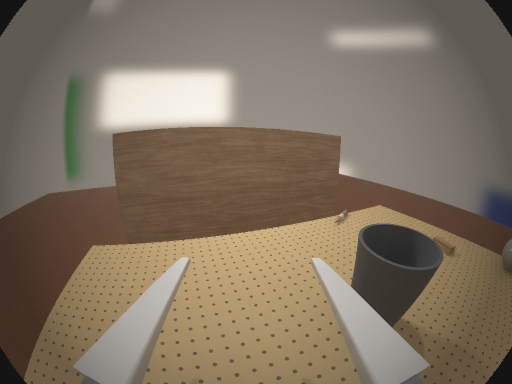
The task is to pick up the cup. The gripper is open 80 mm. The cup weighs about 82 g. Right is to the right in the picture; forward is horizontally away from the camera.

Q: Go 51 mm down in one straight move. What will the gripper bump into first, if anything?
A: Nothing
